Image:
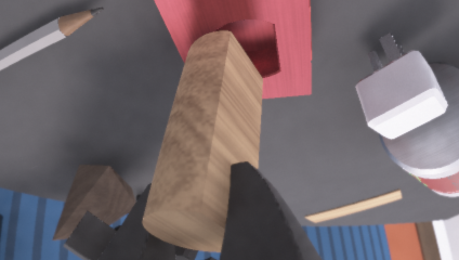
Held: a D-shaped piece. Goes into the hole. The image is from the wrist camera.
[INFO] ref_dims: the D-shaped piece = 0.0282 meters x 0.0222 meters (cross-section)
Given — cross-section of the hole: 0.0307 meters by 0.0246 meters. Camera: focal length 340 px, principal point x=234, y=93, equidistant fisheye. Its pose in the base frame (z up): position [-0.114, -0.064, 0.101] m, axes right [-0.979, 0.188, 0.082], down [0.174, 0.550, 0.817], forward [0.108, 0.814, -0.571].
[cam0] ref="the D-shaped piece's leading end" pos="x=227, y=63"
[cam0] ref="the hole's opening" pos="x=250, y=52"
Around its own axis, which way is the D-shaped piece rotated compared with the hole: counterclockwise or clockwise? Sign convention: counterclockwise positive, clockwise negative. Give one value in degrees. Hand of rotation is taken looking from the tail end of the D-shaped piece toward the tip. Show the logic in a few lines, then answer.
Across its tip, its midline runs from x=201, y=73 to x=255, y=53
Matched to the hole, that would run from x=196, y=66 to x=259, y=61
So it's rolled about 19° counterclockwise
Answer: +19
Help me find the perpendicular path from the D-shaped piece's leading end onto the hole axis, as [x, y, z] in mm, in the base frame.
[-8.0, -0.5, 0.8]
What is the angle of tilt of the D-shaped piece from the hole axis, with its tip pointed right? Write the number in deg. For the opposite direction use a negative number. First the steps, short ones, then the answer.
Tip at x=227, y=63
50 mm back along its center line: x=206, y=196
If it were straight, that would be at x=222, y=208
The difference has a component of 14.5 px left
At about 3.79 px/mm, that's 14.5 / 3.79 = 3.8 mm
Its tail end leans asin(3.8 / 50) = 4° that way, so its tip points right
Answer: +4
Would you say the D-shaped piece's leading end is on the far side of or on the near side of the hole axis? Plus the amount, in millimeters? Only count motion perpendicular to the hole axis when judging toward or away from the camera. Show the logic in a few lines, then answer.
Tip at x=227, y=63, hole at x=250, y=52
Gap along the axis ≈ 3.6 mm
Pushed straight in, it lands at x=227, y=56
Its miss has a component of 3.8 px to the far side
Scale that way ≈ 1.85 px/mm
Offset = 3.8 / 1.85 = 2.1 mm
Answer: 2.1 mm to the far side
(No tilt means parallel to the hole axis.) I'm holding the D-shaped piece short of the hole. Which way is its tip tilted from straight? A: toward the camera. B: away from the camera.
B
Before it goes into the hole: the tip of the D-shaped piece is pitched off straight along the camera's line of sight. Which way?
Away from the lens
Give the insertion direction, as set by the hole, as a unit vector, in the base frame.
[-0.10, 0.00, -0.99]
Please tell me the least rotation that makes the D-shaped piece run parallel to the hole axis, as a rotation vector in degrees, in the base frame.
[-10, -3, 1]
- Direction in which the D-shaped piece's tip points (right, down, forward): [0.09, -0.72, 0.68]
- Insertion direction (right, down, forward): [0.02, -0.83, 0.56]
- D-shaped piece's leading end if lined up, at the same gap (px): x=250, y=60
